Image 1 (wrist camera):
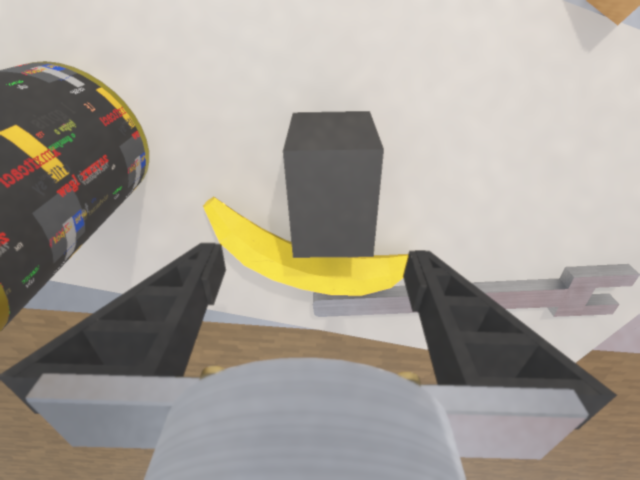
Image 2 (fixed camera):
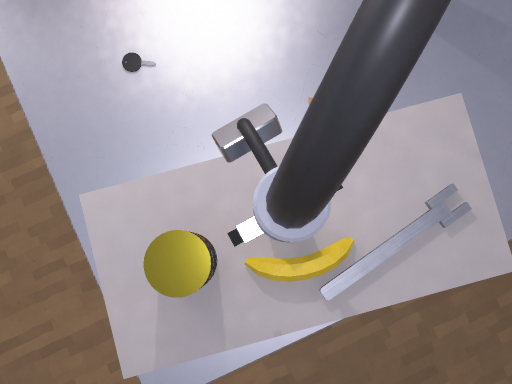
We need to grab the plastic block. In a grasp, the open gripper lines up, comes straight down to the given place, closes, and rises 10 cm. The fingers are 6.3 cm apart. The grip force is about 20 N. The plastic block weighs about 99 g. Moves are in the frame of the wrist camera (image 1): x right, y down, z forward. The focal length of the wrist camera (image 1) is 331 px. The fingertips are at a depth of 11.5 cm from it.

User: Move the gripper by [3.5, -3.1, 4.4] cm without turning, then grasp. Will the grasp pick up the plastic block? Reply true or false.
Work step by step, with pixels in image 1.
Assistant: Open fingertips: [323, 186] and [454, 191]
Their height above the table: 3.3 cm
Way in: a finger hits the plastic block at [321, 216].
Answer: false

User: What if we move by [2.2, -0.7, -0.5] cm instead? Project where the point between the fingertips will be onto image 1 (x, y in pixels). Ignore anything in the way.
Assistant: [381, 239]

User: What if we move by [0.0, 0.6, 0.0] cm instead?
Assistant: [315, 277]

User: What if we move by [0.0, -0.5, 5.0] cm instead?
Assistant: [316, 242]

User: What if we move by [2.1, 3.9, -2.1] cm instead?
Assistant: [389, 402]

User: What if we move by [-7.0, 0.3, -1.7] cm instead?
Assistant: [79, 272]

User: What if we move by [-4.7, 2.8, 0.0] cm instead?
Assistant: [180, 340]

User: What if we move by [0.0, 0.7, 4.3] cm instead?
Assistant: [316, 269]

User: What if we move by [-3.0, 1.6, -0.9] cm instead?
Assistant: [221, 312]
